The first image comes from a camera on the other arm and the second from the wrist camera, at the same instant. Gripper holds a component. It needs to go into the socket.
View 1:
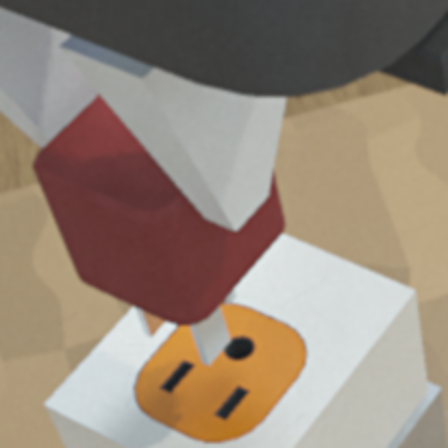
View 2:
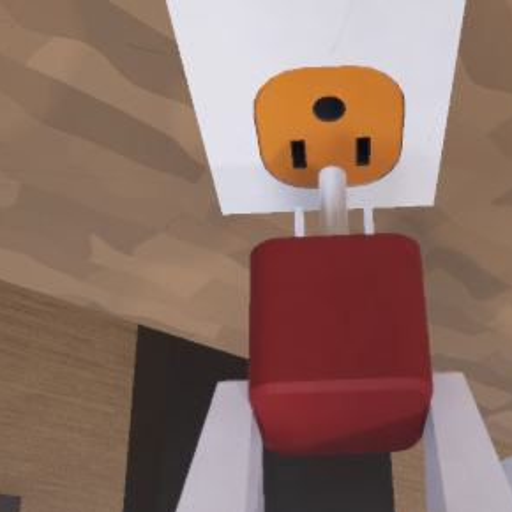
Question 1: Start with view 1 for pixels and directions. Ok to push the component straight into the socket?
Yes. It's lined up and straight, so slide it straight in.
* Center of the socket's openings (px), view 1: (220, 370)
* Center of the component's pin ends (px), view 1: (205, 319)
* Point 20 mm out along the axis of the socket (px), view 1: (199, 301)
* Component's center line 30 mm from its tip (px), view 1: (168, 202)
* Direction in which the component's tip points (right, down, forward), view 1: [0.05, 0.61, 0.79]
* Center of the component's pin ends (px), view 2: (332, 196)
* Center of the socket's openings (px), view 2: (330, 133)
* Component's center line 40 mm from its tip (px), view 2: (340, 396)
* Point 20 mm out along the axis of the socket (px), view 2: (333, 219)
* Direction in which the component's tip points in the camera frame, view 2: [-0.03, -0.93, 0.37]
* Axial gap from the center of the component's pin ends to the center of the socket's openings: 15 mm
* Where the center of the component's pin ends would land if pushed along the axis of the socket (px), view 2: (330, 133)
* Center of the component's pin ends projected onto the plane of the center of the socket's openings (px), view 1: (221, 369)
